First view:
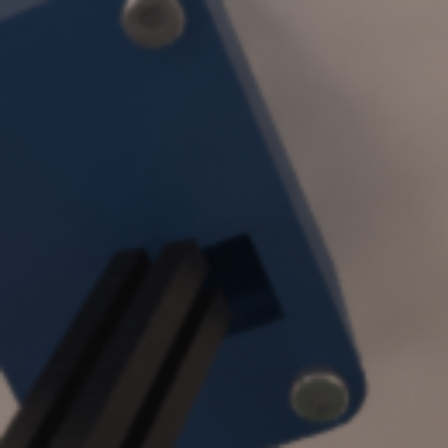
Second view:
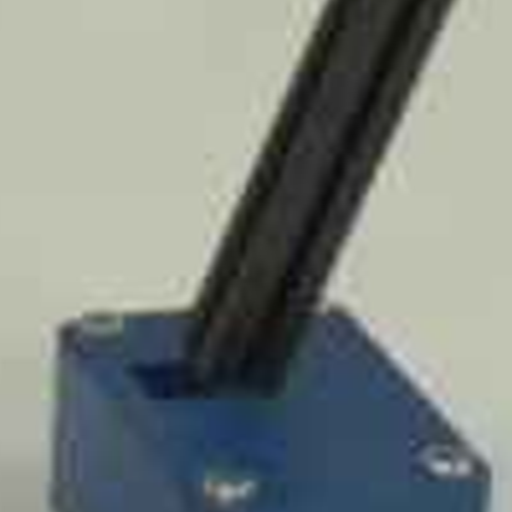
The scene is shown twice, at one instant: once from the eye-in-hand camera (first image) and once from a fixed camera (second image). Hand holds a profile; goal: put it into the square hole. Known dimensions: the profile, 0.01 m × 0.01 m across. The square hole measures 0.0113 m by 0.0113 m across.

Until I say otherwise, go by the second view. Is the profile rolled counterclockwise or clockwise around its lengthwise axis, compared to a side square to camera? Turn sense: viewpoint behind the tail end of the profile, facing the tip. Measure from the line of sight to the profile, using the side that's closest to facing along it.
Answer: counterclockwise
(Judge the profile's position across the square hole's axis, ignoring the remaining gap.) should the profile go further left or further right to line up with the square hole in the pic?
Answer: further left
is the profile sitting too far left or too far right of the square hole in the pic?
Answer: too far right
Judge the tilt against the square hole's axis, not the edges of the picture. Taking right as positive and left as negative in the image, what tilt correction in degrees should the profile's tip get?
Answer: 20°
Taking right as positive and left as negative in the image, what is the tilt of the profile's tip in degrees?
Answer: -20°
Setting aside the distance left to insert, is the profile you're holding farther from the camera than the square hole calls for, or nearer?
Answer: Nearer
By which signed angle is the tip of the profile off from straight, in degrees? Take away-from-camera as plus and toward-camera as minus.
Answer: -8°
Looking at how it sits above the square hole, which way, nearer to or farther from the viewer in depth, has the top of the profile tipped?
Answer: Away from the viewer
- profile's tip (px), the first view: (173, 283)
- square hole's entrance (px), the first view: (218, 291)
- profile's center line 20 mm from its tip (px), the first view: (104, 412)
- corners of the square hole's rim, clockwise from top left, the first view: (150, 265), (248, 231), (286, 317), (190, 349)
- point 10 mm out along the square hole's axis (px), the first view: (223, 343)
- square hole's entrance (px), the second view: (184, 379)
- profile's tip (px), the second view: (225, 371)
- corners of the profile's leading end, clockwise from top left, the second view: (175, 344), (246, 364), (276, 398), (204, 377)
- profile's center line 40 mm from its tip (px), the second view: (362, 62)
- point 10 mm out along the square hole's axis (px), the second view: (188, 301)
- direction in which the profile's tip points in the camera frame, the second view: [-0.37, 0.85, 0.38]
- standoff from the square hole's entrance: 2 mm
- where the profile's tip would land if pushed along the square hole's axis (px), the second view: (224, 389)
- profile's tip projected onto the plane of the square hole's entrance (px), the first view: (173, 271)
